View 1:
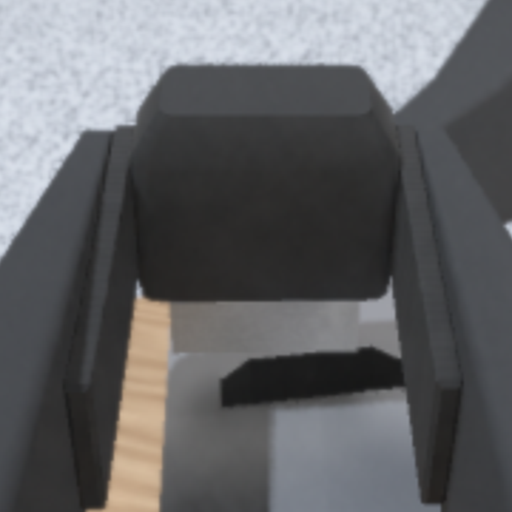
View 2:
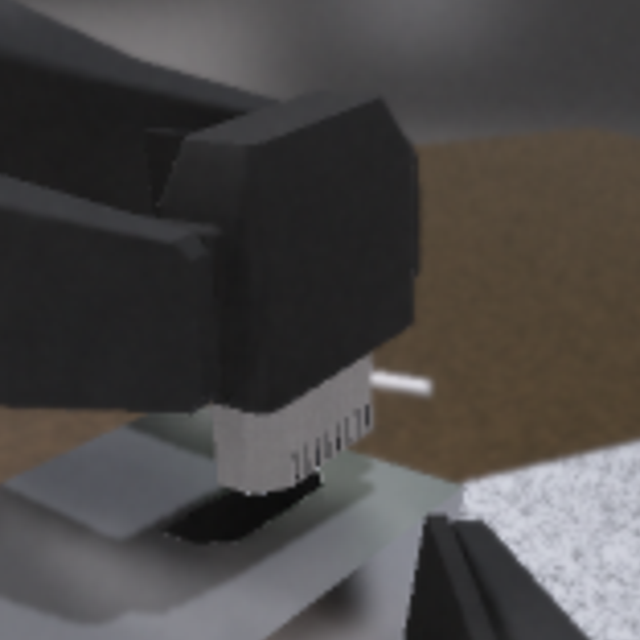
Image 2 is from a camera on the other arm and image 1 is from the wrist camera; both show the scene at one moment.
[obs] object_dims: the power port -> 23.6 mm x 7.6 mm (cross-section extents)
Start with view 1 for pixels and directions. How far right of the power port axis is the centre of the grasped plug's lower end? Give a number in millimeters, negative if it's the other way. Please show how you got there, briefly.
Leading end at (265, 331), power port at (312, 374)
Gap along the axis ≈ 5.2 mm
Pushed straight in, it lands at (268, 361)
Its miss has a component of 42.6 px left
Scale that way ≈ 7.69 px/mm
Offset = 42.6 / 7.69 = 5.5 mm
=> -5.5
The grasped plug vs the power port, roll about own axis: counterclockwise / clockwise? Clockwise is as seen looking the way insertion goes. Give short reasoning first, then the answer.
Across its leading end, its midline runs from (174, 332) to (354, 330)
Matched to the power port, that would run from (174, 335) to (354, 327)
So it's rolled about 2° clockwise
=> Clockwise
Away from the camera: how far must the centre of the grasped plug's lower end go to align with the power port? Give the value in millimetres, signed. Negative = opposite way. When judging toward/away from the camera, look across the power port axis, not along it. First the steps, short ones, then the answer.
View 1: leading end at (265, 331), power port at (312, 374)
View 2: leading end at (307, 451), power port at (255, 502)
Let g be the gap along the axis, d the offset away from view 1's camera, and s the offset to the right in view 1
s ≈ -5.5 mm
In view 1 it looks 5.9 mm out along the axis: 0.69 g + 0.72 d + 0.02 s = 5.9
In view 2 it looks 6.0 mm out along the axis: 0.89 g - 0.25 d - 0.38 s = 6.0
Solving: g = 5.3 mm, d = 3.3 mm
=> -3.3
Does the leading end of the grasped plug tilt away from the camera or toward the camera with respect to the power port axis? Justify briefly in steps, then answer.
If it were straight, the grasped plug would be seen about 46° from end-on
It's seen about 42° from end-on
Its upper end leans 46 - 42 = 4° toward the camera, so its leading end points away from the camera
=> Away
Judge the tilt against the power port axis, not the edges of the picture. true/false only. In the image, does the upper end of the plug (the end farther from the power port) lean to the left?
false
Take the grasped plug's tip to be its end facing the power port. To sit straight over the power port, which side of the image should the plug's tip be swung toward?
Right
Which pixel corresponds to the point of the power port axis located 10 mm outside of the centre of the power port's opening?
(307, 316)
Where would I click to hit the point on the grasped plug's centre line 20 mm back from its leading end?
(265, 213)
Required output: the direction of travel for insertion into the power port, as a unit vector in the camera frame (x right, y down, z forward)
[0.07, 0.88, 0.47]
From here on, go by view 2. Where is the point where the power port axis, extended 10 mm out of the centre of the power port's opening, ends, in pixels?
(257, 421)
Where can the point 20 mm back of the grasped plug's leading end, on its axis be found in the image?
(297, 285)
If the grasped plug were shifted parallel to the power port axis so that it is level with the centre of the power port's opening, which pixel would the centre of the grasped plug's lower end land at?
(304, 492)
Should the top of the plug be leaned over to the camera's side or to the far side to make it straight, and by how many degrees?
To the far side, 2 degrees.
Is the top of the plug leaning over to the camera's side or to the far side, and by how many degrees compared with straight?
To the camera's side, 2 degrees.
